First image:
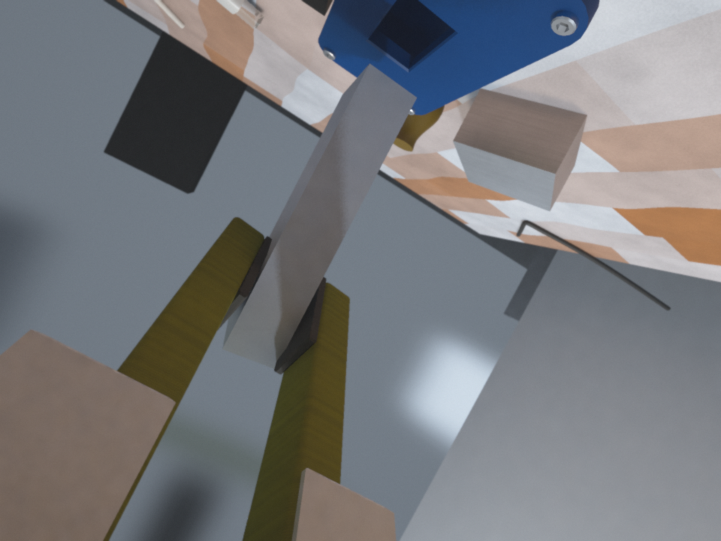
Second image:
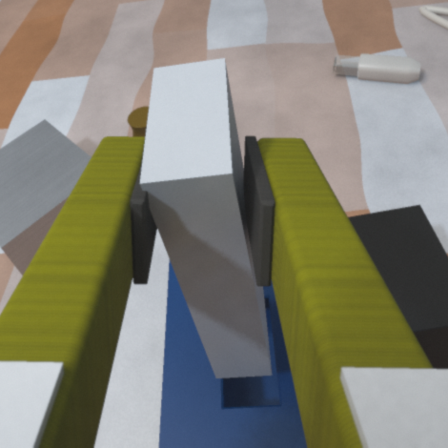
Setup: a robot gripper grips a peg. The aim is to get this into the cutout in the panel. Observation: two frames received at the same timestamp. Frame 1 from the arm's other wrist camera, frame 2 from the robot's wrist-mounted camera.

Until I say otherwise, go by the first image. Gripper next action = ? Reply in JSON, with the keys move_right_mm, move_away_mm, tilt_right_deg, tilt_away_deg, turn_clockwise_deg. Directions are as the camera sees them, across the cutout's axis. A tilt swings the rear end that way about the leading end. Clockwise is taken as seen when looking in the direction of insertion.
{"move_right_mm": 0.1, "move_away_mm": 0.0, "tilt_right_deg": 0, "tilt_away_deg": 0, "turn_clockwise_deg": 0}
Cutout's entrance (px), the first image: (406, 37)
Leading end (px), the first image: (375, 95)
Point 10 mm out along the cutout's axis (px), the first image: (389, 70)
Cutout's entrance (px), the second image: (247, 347)
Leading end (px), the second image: (240, 319)
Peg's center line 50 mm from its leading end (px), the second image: (211, 206)
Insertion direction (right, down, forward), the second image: [0.18, 0.75, 0.64]
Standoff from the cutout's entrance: 17.7 mm
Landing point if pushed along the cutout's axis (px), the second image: (247, 347)
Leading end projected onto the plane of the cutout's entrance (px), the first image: (406, 37)

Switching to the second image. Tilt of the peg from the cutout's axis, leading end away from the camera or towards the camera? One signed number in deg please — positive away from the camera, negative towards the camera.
0
